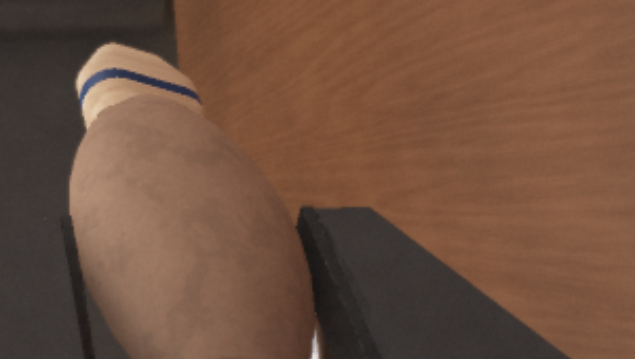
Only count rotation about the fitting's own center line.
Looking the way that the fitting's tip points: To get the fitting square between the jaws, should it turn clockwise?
No
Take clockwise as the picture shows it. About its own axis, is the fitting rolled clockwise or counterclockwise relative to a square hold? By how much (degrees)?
Clockwise, 21 degrees
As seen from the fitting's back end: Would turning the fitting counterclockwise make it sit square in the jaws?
Yes
